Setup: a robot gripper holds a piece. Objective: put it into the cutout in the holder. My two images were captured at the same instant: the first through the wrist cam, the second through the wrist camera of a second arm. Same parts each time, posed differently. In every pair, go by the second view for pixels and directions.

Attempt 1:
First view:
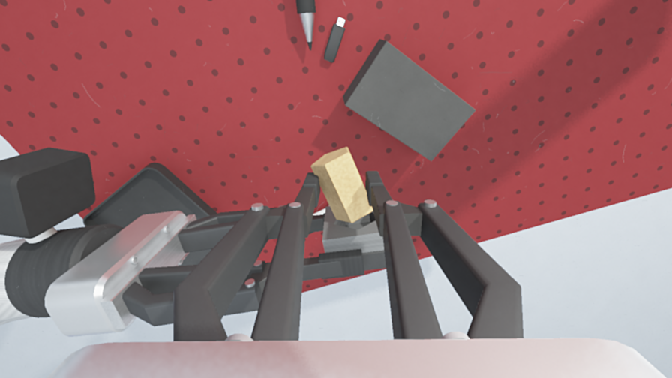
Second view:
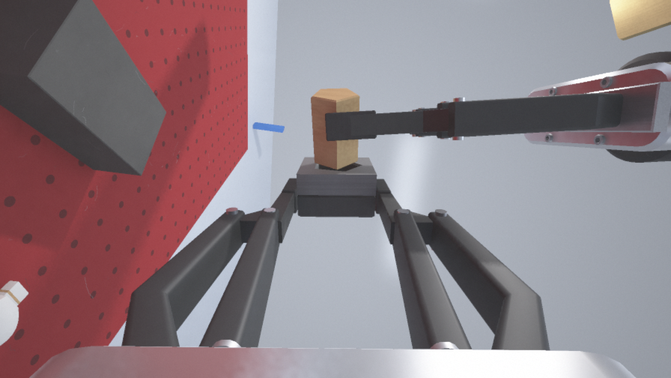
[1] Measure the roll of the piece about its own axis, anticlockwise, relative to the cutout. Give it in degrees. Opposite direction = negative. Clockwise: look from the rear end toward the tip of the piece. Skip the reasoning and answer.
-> -14
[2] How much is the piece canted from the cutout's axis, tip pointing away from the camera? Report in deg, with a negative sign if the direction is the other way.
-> 14
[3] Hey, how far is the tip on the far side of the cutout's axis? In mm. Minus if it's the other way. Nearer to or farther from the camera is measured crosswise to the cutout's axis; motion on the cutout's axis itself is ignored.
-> 0
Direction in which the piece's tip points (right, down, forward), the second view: [0.01, 0.84, 0.54]

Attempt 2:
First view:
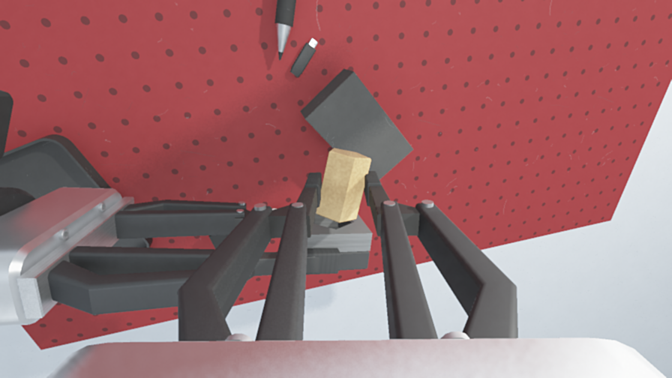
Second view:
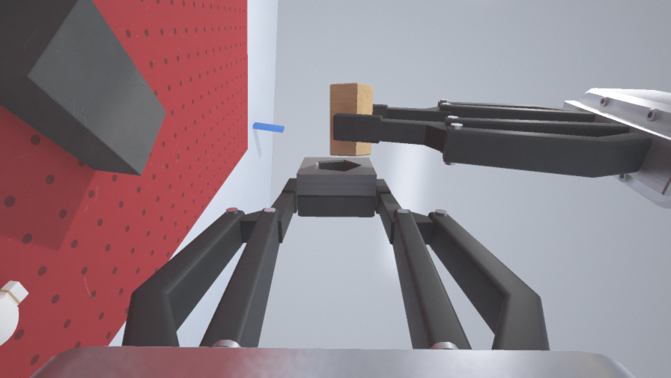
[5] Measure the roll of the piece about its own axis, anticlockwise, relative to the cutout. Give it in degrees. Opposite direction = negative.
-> -2
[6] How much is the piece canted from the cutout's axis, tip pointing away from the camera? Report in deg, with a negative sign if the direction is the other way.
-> -8
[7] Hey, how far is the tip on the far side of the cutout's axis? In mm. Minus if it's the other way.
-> 1
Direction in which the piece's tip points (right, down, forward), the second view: [-0.01, 0.98, 0.19]

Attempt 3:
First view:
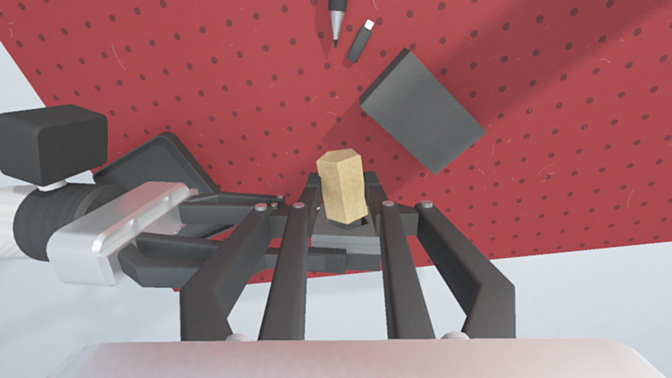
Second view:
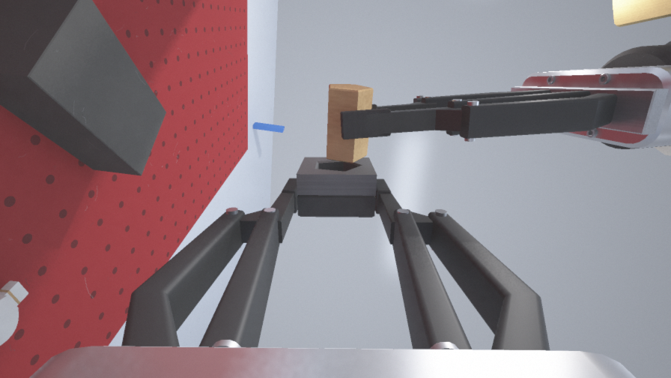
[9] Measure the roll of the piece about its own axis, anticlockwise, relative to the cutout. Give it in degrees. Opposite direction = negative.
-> 2
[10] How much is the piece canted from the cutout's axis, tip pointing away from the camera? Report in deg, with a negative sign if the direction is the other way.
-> 8
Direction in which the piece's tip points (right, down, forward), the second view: [-0.05, 0.89, 0.45]

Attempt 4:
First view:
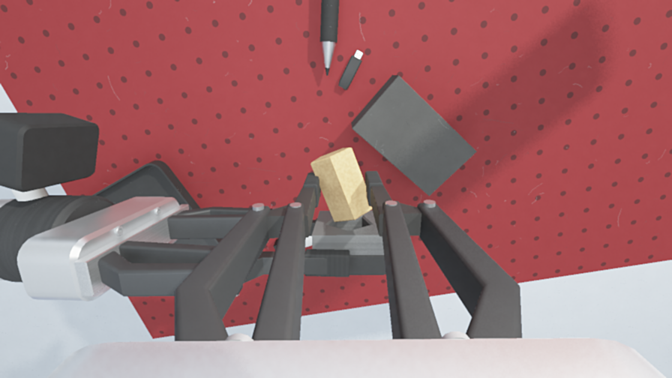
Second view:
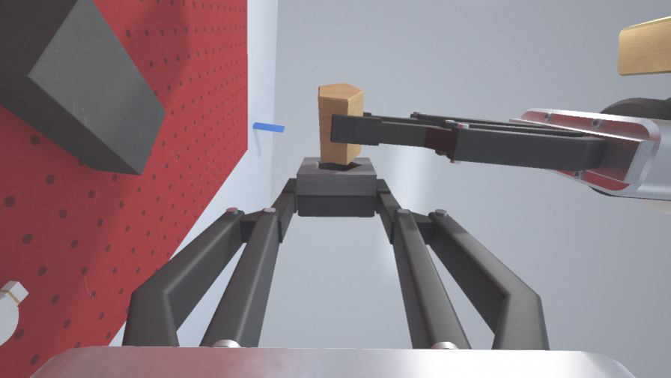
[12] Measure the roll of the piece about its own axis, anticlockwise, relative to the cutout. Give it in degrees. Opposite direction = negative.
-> 2
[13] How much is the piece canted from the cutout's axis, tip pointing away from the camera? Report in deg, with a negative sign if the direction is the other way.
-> 20
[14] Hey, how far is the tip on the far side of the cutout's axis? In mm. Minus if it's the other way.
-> 3
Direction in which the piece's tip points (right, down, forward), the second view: [0.01, 0.78, 0.63]

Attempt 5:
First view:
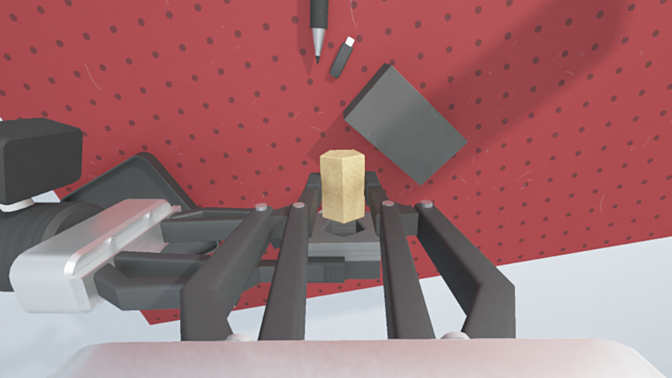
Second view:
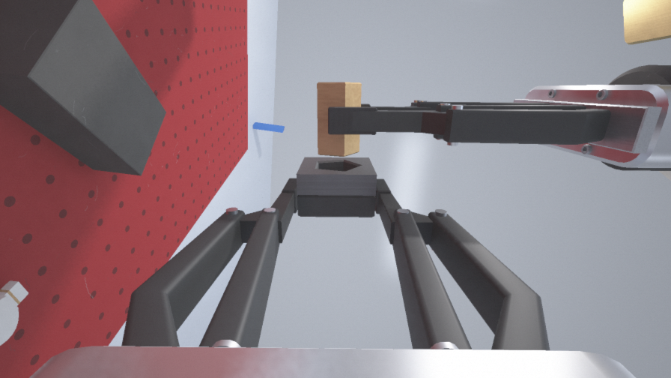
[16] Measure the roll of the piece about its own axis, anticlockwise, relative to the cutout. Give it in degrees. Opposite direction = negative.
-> 0
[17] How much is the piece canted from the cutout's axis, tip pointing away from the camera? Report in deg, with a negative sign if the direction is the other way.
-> 0
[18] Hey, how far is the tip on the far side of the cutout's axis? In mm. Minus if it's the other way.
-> 0
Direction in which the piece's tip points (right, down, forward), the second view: [-0.01, 0.95, 0.32]

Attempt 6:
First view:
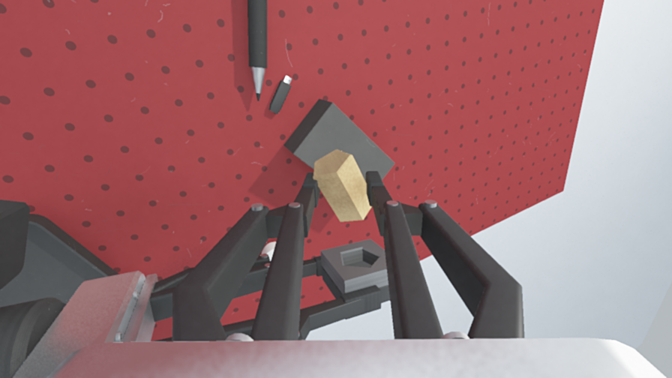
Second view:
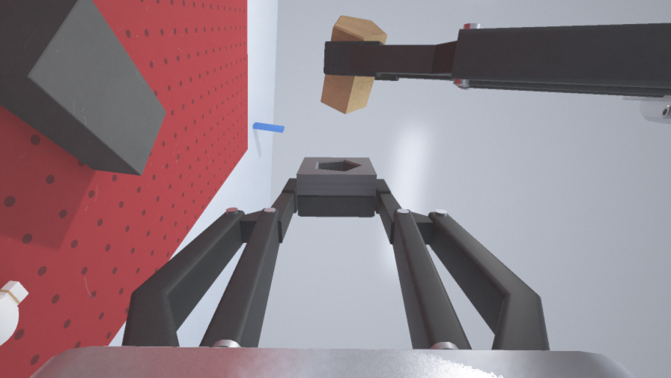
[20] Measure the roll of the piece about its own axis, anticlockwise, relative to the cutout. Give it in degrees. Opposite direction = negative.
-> -9
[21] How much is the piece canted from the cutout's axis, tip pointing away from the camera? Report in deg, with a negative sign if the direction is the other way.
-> 29
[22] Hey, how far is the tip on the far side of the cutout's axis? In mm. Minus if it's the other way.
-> -3
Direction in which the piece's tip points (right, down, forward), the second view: [-0.18, 0.66, 0.73]
